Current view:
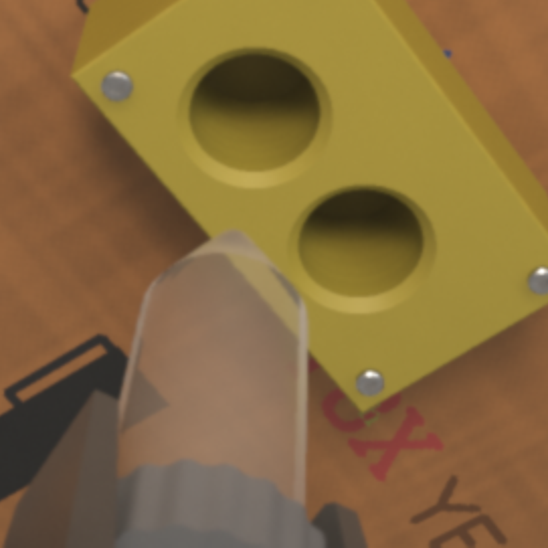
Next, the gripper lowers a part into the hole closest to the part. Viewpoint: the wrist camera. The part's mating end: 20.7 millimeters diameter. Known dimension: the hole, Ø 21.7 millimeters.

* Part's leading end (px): (233, 246)
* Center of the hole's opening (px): (254, 119)
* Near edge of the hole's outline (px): (254, 58)
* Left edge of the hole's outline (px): (188, 119)
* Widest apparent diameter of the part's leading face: 38 px
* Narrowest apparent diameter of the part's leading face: 33 px
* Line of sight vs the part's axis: 31.3°
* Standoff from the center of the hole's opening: 42.3 mm
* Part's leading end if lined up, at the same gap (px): (257, 256)
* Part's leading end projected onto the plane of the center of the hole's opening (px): (234, 110)
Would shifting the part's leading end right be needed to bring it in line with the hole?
Yes
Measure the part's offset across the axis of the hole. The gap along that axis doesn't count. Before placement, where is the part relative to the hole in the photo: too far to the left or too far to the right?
It's too far to the left.
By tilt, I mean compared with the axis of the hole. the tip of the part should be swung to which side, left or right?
left
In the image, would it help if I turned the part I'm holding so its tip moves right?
No
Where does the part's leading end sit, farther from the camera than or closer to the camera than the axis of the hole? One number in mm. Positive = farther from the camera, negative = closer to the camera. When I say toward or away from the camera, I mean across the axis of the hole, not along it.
-1.7
